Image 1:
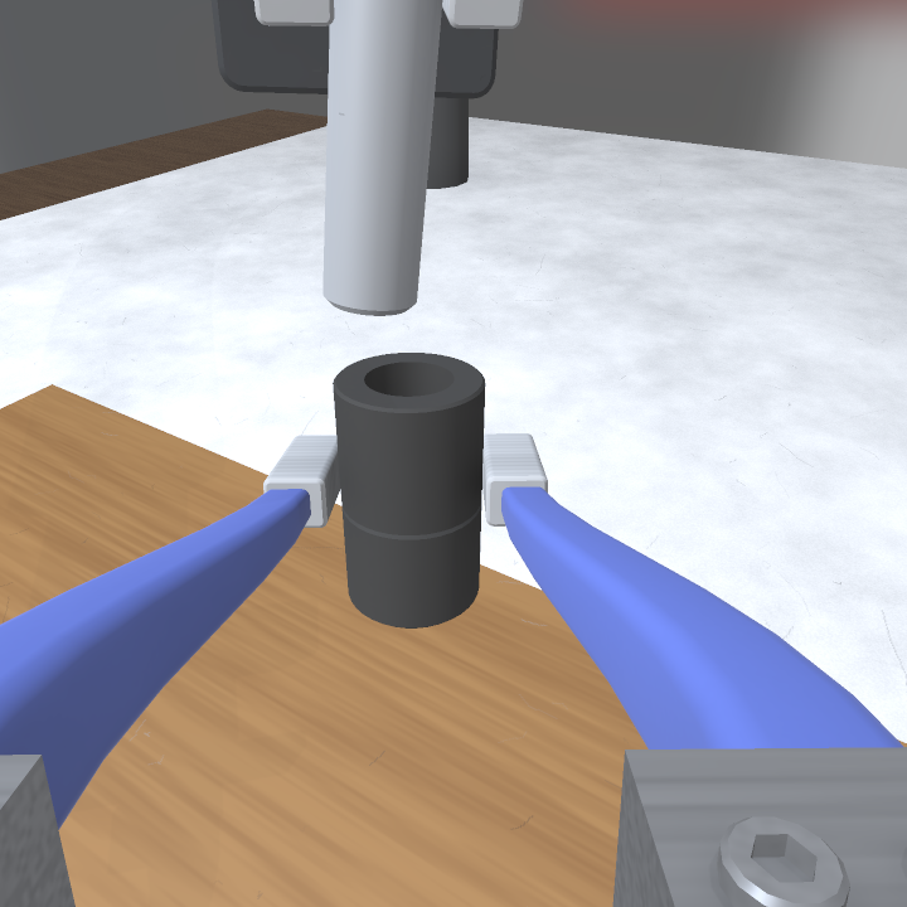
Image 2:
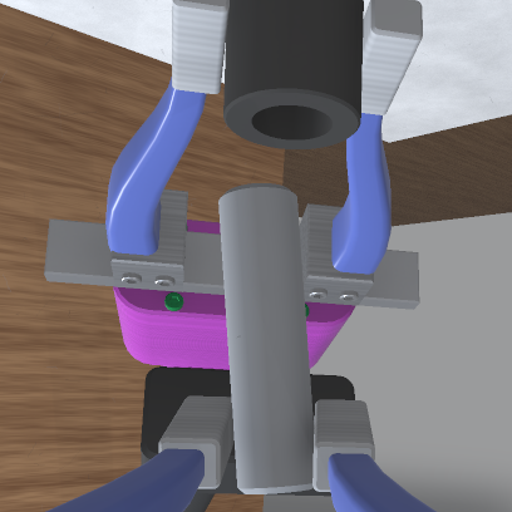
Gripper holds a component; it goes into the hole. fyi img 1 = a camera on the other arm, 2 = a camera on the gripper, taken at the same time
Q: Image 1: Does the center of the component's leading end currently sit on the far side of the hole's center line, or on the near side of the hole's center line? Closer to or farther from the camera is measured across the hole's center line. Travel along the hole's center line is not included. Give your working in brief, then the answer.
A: Image 1: tip at (370, 303), hole at (409, 378)
Image 2: tip at (257, 194), hole at (292, 123)
Let g be the gap along the axis, d the offset away from image 1's camera, and s the offset to the right in image 1
s ≈ -4.9 mm
In image 1 it looks 9.6 mm out along the axis: 0.92 g + 0.38 d + 0.01 s = 9.6
In image 2 it looks 10.3 mm out along the axis: 0.92 g - 0.4 d + 0.02 s = 10.3
Solving: g = 10.9 mm, d = -1.0 mm
=> near side

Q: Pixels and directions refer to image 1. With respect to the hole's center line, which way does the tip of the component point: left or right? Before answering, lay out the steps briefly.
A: Tip at (370, 303)
30 mm back along its center line: (384, 36)
If it were straight, that would be at (357, 34)
The difference has a component of 27.2 px right
At about 9.2 px/mm, that's 27.2 / 9.2 = 3.0 mm
Its rear end leans asin(3.0 / 30) = 6° that way, so its tip points left
=> left

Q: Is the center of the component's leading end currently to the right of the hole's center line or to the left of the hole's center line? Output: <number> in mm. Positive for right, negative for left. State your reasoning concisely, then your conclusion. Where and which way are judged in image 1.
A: Tip at (370, 303), hole at (409, 378)
Gap along the axis ≈ 10.9 mm
Pushed straight in, it lands at (373, 382)
Its miss has a component of 35.9 px left
Scale that way ≈ 7.38 px/mm
Offset = 35.9 / 7.38 = 4.9 mm
=> -4.9

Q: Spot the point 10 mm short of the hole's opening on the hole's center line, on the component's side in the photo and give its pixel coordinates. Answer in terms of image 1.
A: (407, 307)

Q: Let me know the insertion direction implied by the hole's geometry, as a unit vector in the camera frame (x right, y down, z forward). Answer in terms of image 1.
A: [-0.01, 0.88, 0.47]

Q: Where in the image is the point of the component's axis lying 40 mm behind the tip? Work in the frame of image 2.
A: (276, 458)

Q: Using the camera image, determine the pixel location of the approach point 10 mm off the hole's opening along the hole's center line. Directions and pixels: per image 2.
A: (290, 188)

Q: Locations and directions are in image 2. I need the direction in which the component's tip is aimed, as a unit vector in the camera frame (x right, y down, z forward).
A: [-0.07, -1.00, 0.05]

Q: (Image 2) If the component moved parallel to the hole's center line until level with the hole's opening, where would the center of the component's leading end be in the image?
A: (259, 124)

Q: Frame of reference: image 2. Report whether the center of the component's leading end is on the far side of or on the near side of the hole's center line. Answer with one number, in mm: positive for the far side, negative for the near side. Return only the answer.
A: 0.9

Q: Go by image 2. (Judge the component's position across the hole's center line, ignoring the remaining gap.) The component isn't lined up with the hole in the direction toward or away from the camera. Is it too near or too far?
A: Too far
